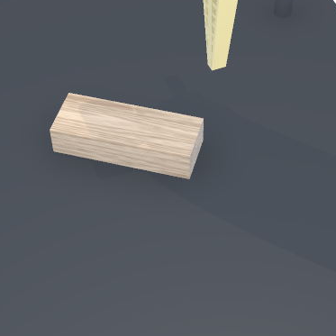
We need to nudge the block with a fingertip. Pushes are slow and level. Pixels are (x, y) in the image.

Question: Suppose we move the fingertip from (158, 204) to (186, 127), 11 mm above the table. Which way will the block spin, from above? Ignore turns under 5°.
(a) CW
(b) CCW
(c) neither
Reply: b
